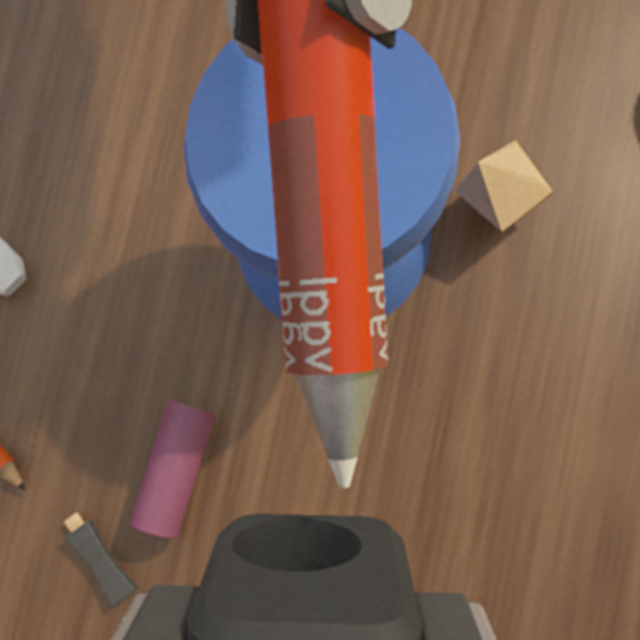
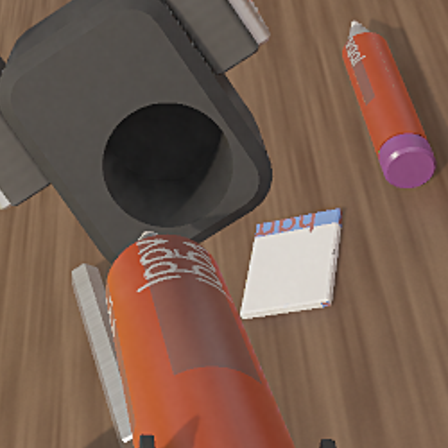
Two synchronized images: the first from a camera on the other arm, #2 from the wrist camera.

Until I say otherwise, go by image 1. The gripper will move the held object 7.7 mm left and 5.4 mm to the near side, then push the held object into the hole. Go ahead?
No. Swing the held object's tail end 5 deg right and 3 deg to the near side, pivoting on its leading end. Then make that move, and slide it straight in.
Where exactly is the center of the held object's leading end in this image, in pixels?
(344, 486)
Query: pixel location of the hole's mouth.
(296, 542)
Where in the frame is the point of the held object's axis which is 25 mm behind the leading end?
(334, 336)
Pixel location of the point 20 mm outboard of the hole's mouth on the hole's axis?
(297, 423)
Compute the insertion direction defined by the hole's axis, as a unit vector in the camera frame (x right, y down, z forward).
[-0.01, 0.97, 0.23]
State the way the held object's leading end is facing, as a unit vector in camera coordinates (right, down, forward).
[0.07, 0.98, 0.17]
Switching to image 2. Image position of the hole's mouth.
(167, 165)
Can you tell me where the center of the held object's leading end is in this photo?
(147, 235)
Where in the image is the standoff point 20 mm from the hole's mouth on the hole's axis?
(171, 210)
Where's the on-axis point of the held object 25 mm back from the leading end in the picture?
(169, 305)
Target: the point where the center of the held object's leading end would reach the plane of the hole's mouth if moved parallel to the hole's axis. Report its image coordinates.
(147, 217)
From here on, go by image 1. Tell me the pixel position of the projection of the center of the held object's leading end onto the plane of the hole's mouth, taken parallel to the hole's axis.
(343, 530)
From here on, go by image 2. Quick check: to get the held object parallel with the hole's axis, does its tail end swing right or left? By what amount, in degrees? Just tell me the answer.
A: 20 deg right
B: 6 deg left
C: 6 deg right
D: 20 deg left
B
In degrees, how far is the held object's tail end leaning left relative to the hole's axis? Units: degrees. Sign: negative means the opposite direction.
-6
